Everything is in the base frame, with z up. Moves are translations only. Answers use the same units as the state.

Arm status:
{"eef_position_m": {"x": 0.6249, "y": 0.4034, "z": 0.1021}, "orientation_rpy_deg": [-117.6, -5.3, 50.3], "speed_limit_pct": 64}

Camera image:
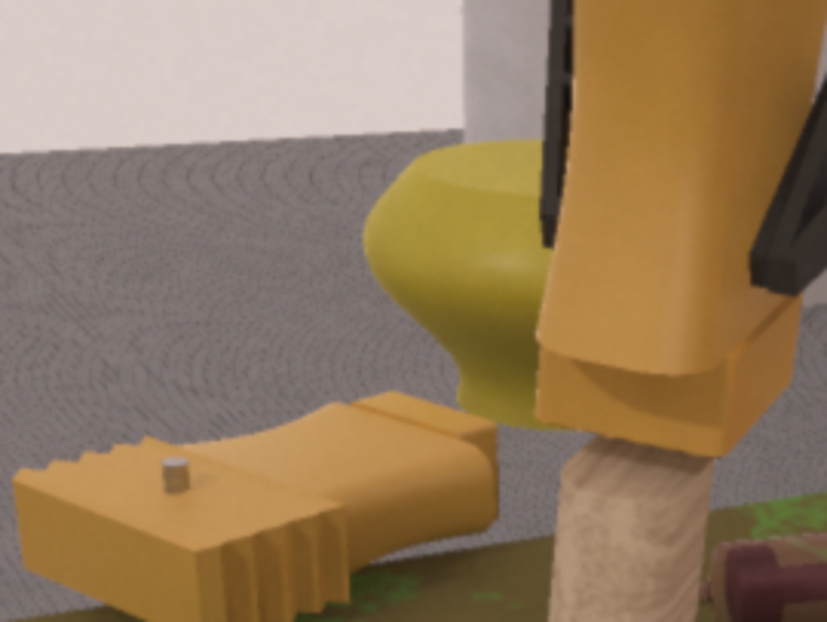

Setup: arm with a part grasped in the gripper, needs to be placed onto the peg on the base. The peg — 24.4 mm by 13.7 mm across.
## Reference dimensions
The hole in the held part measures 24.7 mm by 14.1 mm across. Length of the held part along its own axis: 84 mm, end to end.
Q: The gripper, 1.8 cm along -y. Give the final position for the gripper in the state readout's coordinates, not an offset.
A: {"x": 0.6249, "y": 0.3854, "z": 0.1021}
